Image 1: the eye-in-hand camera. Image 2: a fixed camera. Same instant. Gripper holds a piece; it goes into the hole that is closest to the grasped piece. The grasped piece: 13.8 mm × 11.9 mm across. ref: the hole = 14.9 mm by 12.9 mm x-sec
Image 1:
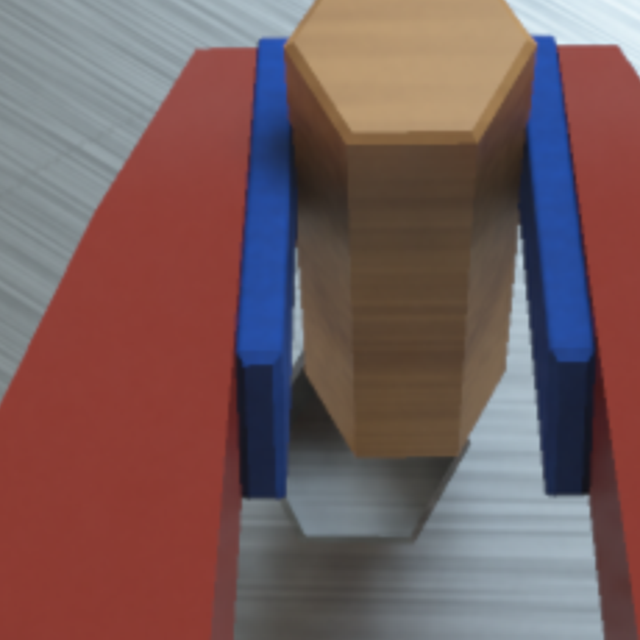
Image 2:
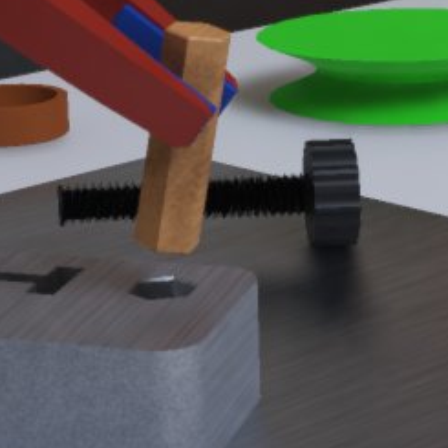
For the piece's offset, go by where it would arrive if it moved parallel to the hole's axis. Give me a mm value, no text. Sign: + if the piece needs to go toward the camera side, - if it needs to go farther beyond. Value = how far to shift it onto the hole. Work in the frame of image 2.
-4.1
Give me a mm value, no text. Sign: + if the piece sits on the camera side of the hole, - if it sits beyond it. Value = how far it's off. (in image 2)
4.1
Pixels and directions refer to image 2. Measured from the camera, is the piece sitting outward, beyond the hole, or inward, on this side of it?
Inward
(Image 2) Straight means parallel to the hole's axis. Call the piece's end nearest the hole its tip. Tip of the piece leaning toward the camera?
No
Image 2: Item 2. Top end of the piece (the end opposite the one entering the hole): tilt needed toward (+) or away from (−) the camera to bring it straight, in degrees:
-4°
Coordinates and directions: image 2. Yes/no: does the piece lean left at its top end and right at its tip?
no
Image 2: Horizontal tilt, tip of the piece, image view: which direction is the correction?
Right
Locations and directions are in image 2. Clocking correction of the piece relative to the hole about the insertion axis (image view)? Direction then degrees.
CW 2 deg
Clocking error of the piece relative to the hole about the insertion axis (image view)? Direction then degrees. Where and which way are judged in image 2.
CCW 2 deg
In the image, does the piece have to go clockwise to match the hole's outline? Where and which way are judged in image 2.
Yes.
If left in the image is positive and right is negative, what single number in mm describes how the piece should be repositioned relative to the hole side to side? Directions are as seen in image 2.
+1.3 mm
